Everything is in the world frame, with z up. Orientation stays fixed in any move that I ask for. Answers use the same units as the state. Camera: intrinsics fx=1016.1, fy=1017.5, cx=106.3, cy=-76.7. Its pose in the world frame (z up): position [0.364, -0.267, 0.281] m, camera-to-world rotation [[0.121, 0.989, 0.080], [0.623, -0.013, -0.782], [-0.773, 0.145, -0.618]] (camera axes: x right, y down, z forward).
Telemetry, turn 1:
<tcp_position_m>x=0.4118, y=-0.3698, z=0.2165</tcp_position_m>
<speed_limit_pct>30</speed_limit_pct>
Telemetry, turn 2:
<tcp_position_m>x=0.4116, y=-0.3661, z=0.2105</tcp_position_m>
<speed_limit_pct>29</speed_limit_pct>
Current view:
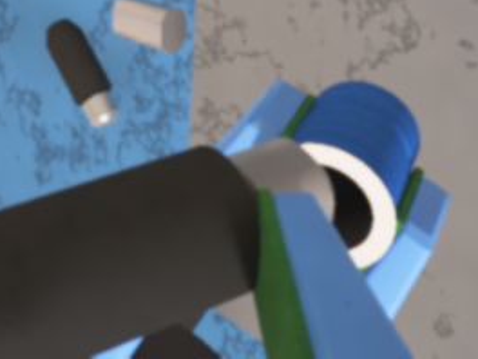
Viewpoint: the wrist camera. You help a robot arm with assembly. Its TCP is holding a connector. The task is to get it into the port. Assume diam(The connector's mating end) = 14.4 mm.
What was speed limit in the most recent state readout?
29%

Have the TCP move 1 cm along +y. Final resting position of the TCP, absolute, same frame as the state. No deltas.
x=0.4116, y=-0.3561, z=0.2105

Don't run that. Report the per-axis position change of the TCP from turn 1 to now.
x=-0.0002, y=0.0037, z=-0.0060
